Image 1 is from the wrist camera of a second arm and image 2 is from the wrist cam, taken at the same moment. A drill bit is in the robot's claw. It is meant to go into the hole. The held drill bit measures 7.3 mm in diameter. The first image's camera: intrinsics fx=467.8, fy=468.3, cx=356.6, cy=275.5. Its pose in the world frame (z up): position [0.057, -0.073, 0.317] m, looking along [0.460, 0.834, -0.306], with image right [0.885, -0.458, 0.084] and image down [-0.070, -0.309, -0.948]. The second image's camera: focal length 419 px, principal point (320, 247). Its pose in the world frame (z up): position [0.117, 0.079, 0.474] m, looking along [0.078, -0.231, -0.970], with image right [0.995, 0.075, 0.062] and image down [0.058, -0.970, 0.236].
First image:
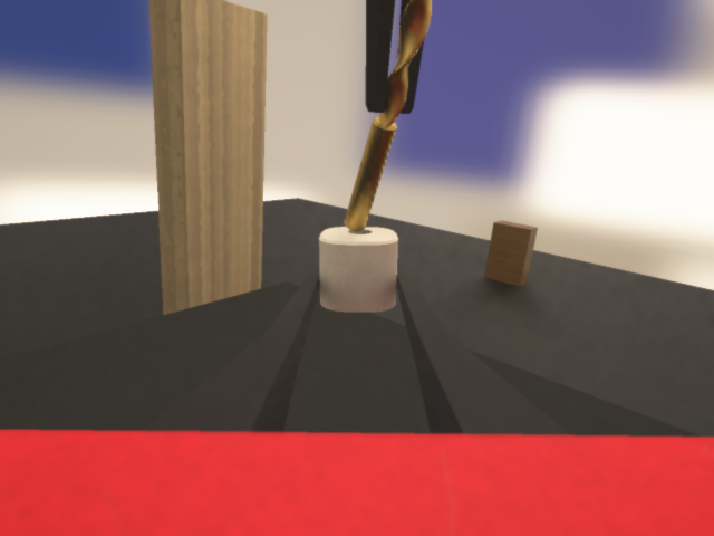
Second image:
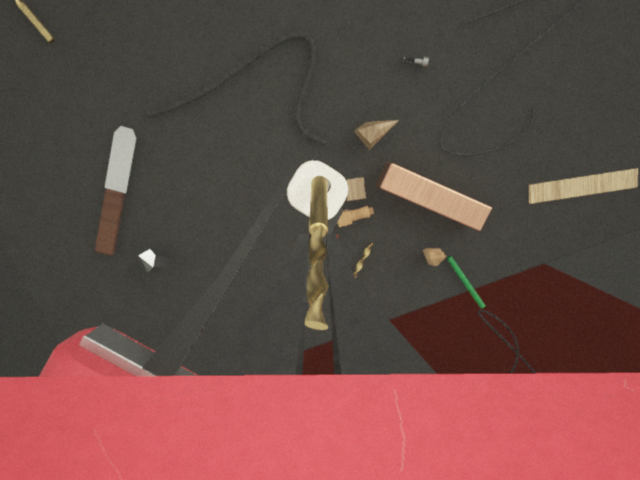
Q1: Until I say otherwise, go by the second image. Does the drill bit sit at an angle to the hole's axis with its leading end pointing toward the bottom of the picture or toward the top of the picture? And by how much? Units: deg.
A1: 27.5° up
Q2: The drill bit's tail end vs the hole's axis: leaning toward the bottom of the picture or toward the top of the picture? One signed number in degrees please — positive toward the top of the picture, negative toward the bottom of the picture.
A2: -27.5
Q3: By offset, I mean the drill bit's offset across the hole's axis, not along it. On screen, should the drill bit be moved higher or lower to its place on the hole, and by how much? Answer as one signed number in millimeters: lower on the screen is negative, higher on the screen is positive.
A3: -2 mm
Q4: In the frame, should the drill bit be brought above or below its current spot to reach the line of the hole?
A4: Below
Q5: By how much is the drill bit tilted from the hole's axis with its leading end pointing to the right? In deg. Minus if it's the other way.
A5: 0.6
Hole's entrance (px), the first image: (360, 231)
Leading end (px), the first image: (354, 226)
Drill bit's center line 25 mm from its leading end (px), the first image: (373, 160)
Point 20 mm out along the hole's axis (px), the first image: (360, 170)
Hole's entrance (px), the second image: (322, 185)
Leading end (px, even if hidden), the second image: (319, 181)
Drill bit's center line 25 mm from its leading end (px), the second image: (318, 213)
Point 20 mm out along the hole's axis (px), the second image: (322, 188)
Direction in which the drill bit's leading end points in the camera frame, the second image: [0.01, -0.63, 0.78]
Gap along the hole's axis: 2 mm
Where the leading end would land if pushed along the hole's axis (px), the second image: (319, 181)
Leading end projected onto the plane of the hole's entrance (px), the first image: (354, 231)
